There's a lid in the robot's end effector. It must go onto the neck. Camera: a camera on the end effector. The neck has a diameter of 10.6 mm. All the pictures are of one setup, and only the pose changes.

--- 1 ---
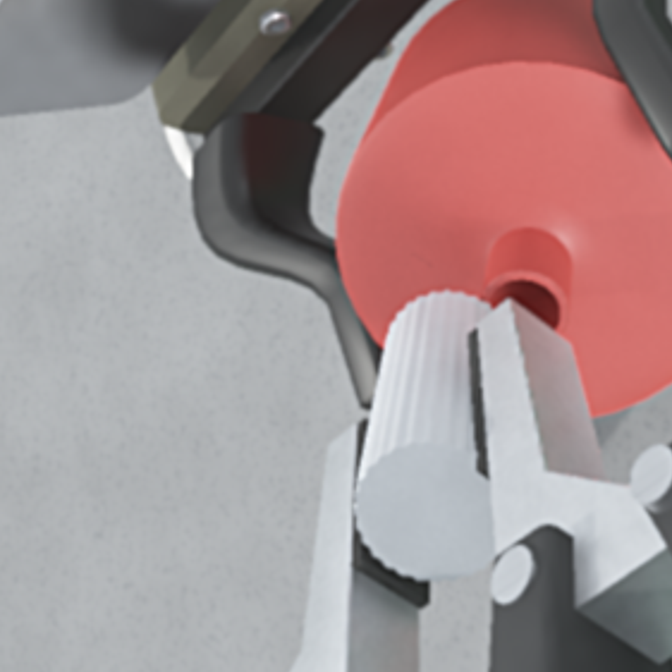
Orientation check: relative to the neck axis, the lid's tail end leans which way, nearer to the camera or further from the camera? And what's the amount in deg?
Nearer, 5°
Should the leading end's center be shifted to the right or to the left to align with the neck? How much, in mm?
Right, 7.9 mm
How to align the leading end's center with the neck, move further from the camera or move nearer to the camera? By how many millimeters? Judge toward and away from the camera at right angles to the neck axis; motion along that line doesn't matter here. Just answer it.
Nearer, 6.6 mm
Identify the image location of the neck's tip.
(524, 311)

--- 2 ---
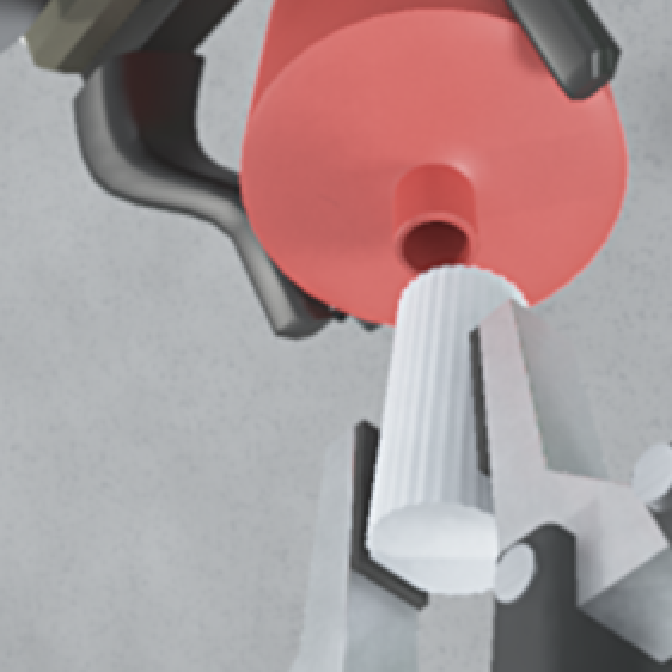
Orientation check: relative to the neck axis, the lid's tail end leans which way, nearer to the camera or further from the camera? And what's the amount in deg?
Further, 6°
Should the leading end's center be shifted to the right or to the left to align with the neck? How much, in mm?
Left, 3.0 mm
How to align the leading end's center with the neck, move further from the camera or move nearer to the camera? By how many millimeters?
Nearer, 2.6 mm
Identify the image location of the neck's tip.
(436, 248)

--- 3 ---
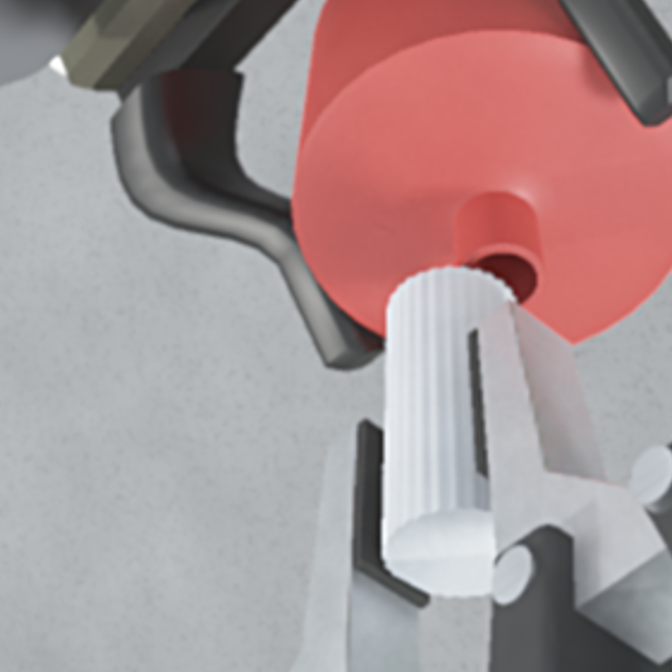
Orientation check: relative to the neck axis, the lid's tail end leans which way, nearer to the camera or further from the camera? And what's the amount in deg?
Further, 7°
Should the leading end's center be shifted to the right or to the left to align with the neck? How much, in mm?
Right, 6.1 mm
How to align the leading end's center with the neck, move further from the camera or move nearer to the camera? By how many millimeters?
Nearer, 2.8 mm
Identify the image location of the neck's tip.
(501, 281)

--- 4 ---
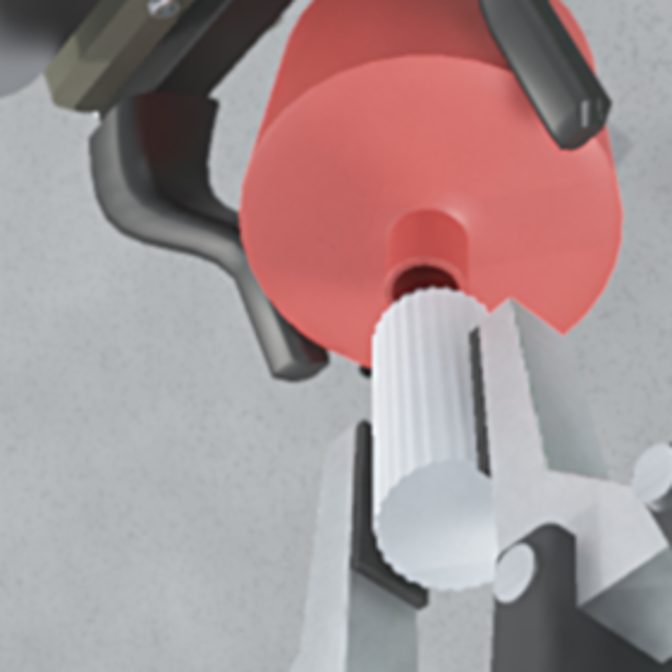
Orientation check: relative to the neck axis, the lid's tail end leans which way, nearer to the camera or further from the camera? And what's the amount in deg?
Nearer, 7°
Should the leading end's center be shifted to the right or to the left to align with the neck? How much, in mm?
Left, 1.6 mm
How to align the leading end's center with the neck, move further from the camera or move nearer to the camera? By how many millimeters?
Nearer, 1.6 mm
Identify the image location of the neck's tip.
(425, 293)
